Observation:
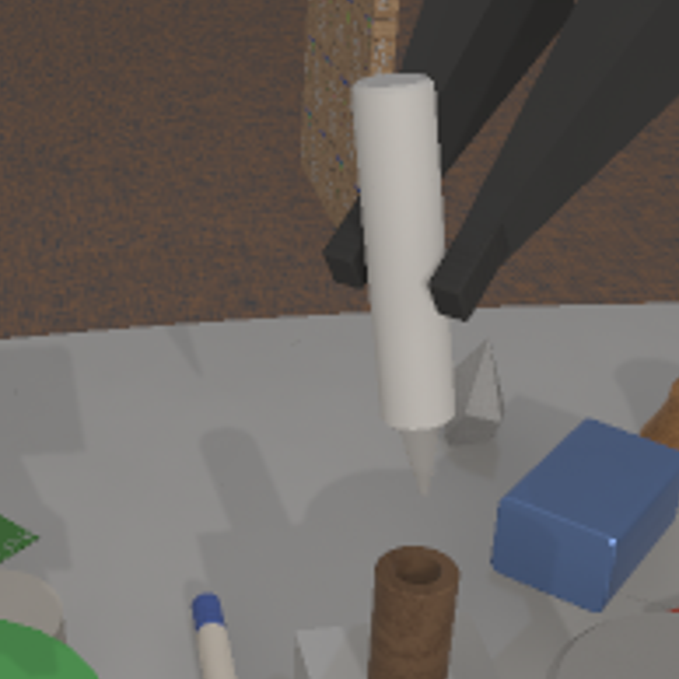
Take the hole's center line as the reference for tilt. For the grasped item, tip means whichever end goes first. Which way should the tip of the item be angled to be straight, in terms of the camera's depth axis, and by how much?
Away from the camera, 4°
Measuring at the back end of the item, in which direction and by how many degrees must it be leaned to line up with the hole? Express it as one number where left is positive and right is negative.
-9°
